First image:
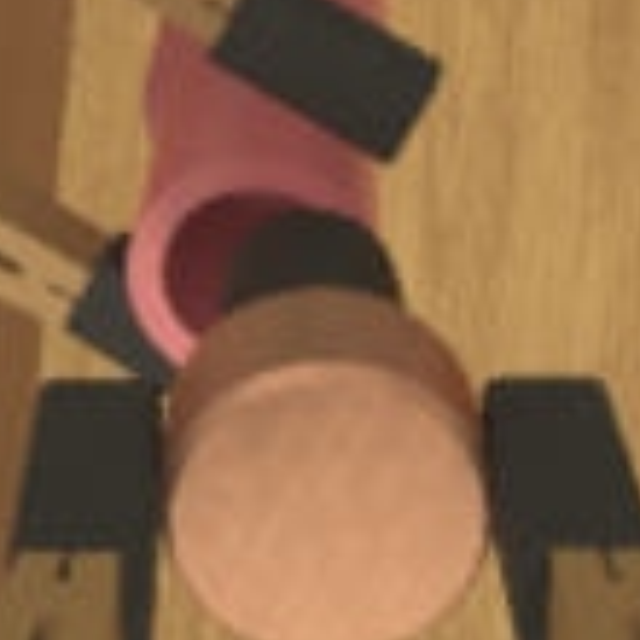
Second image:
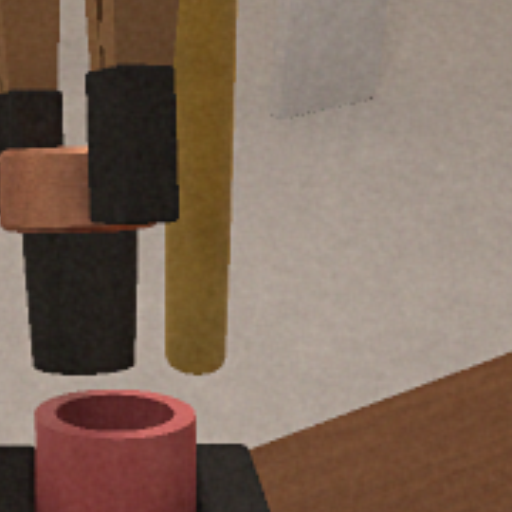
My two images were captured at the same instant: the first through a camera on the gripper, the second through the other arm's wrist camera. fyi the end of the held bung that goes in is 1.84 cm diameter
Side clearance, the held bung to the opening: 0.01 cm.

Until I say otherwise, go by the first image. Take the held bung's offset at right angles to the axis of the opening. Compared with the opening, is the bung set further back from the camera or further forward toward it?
Further forward
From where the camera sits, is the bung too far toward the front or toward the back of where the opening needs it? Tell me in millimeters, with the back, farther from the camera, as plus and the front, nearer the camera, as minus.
-2.7 mm
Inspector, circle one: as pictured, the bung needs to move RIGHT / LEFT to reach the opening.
Left
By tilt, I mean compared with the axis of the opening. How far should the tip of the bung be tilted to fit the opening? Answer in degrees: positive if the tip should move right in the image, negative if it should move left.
+3°
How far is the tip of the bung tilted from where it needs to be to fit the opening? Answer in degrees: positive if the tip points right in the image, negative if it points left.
-3°
